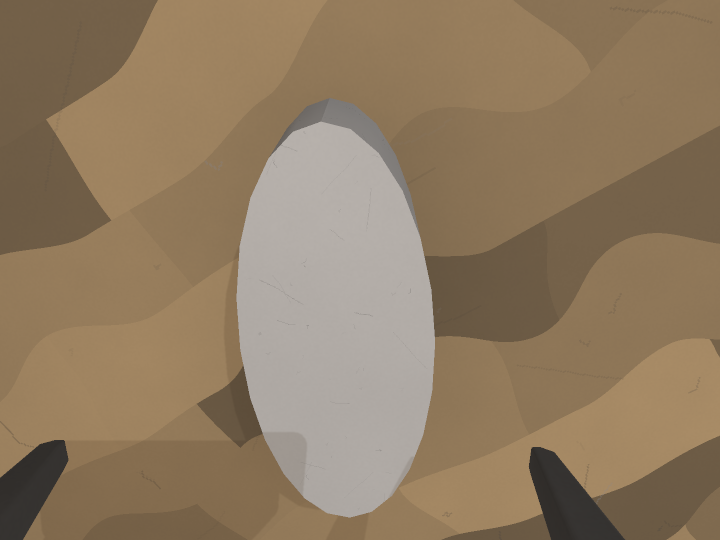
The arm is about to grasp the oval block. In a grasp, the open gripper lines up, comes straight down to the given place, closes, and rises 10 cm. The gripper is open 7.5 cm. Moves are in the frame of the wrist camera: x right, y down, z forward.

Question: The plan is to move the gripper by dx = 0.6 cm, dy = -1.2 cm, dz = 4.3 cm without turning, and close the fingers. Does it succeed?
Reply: No.

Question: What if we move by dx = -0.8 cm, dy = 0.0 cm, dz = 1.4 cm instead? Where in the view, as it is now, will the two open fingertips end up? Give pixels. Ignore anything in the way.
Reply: (56, 429) and (465, 435)

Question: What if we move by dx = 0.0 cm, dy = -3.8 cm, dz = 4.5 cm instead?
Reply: (155, 232) and (478, 236)

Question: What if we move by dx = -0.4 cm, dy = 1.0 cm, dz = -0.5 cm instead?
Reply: (27, 526) and (515, 533)
